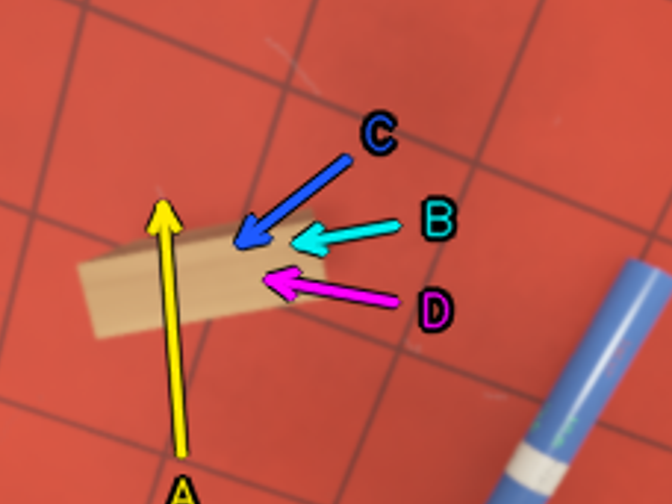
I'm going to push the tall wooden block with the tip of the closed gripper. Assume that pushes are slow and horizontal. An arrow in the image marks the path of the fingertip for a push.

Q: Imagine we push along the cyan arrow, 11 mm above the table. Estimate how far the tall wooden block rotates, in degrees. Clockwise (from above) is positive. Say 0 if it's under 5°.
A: 0
